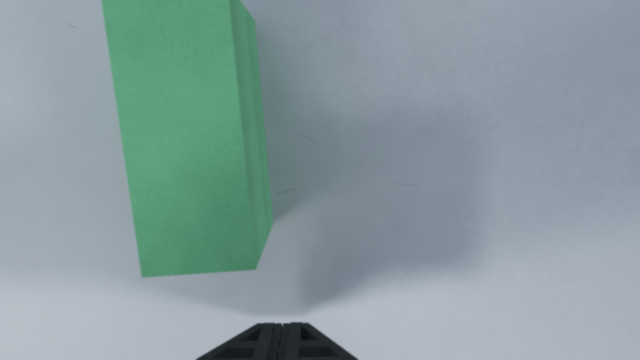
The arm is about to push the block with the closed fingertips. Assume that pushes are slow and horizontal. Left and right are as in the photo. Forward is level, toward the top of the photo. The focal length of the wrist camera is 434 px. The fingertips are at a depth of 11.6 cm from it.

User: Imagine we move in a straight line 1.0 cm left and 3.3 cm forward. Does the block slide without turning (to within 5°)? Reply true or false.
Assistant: true

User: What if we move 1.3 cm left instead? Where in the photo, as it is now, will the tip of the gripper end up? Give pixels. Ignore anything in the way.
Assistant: (234, 337)
